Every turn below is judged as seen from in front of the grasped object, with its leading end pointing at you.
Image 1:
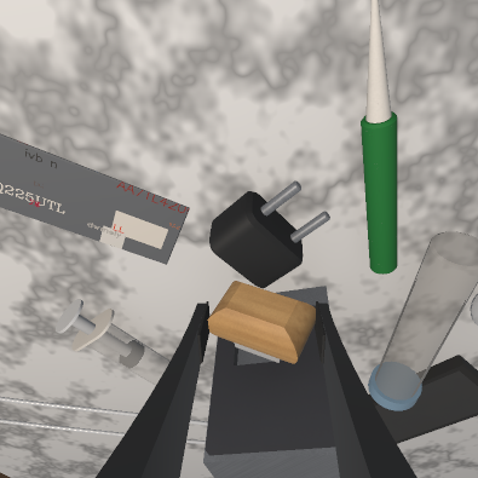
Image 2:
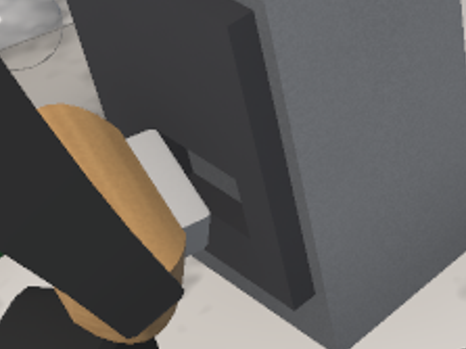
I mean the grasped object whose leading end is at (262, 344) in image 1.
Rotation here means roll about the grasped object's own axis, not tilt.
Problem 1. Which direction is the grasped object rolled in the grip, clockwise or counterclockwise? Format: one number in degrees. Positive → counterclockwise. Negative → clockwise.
24
